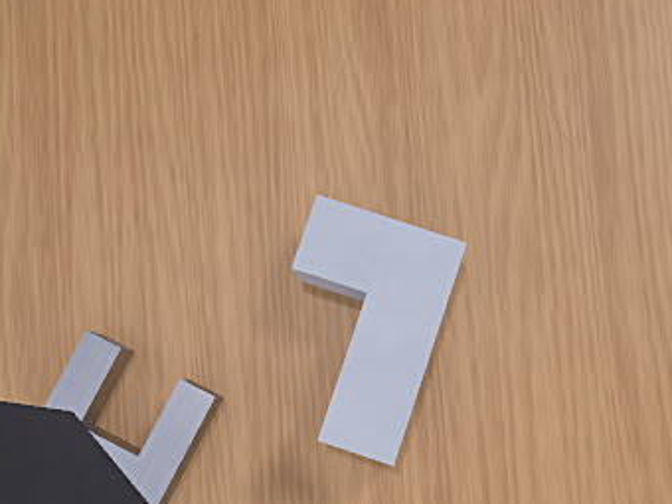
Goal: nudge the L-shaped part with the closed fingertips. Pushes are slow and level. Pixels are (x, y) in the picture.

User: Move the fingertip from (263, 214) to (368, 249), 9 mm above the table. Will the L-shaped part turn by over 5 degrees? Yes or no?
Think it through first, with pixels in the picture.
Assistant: In the picture, it goes mostly right.
The center of mass is at (380, 320).
The push's line passes above the center of mass.
Pushing right, above the center of mass, turns it clockwise.
Answer: Yes
